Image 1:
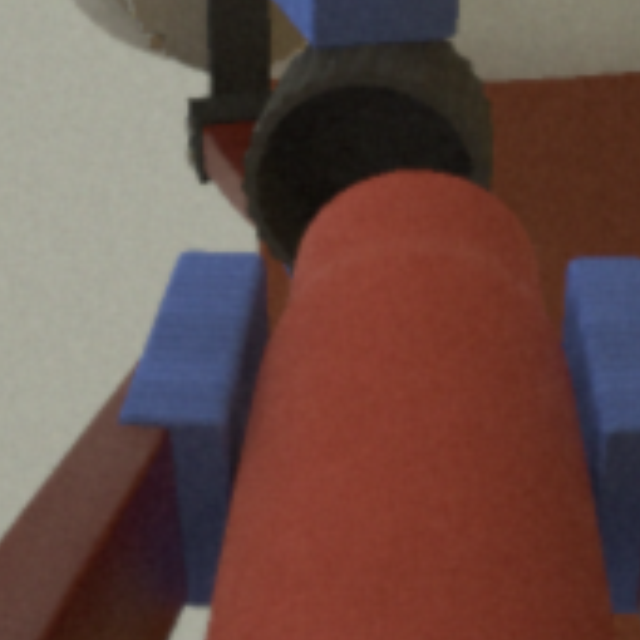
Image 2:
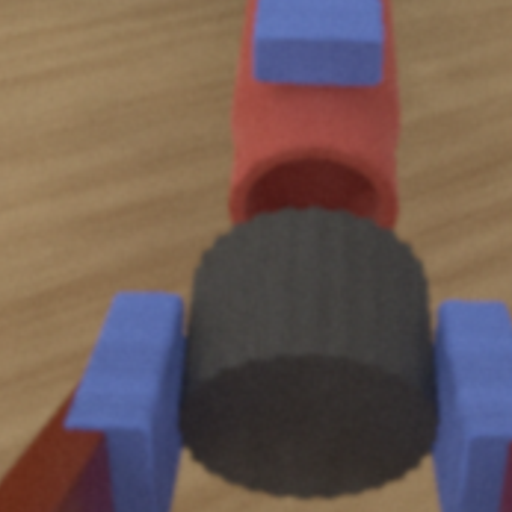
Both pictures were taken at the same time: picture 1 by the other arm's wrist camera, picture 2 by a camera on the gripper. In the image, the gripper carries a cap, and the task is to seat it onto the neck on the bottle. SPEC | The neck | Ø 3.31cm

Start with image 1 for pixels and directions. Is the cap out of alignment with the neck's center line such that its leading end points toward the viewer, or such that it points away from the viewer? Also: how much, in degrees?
0 deg
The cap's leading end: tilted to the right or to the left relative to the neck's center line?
Left
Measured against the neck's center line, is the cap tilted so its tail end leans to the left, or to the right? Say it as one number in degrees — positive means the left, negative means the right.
-3
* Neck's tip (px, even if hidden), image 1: [416, 280]
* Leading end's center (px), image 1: [365, 189]
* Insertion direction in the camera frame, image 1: [0.02, 0.38, -0.93]
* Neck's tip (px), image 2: [313, 212]
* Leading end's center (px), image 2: [310, 292]
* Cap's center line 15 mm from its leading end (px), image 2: [309, 363]
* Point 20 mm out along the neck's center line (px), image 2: [311, 286]
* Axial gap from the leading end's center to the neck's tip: 29.8 mm
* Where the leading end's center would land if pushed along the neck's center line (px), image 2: [313, 180]
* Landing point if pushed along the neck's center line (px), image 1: [356, 278]
